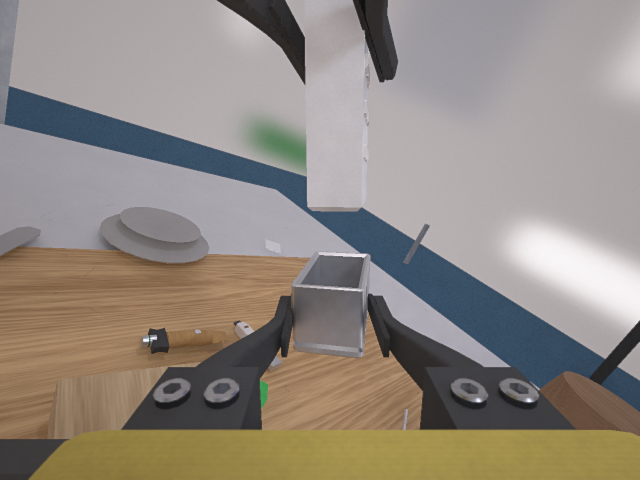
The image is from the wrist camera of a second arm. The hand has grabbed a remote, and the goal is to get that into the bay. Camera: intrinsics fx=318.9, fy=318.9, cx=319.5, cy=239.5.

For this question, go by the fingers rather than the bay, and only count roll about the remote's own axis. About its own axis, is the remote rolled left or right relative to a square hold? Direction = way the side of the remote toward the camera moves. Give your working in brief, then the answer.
Across its tip, its midline runs from [321, 207] to [359, 207]
Square in the fingers, that would run from [323, 206] to [358, 207]
So it's rolled about 16° right
Answer: right
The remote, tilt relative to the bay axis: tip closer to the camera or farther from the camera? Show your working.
If it were straight, the remote would be seen about 82° from end-on
It's seen about 85° from end-on
Its back end leans 85 - 82 = 3° farther from the camera, so its tip points closer to the camera
Answer: closer
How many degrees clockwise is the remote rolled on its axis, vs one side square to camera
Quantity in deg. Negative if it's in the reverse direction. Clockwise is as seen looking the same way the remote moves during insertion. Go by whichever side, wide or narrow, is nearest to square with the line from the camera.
7
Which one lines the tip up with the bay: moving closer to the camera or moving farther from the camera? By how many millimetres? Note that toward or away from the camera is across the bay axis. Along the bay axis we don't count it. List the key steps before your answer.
Tip at [340, 207], bay at [335, 267]
Gap along the axis ≈ 21.7 mm
Pushed straight in, it lands at [339, 268]
Its miss has a component of 1.6 px closer to the camera
Scale that way ≈ 0.93 px/mm
Offset = 1.6 / 0.93 = 1.7 mm
Answer: 1.7 mm farther
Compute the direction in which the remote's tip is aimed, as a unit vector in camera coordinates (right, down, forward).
[0.01, 0.98, 0.19]
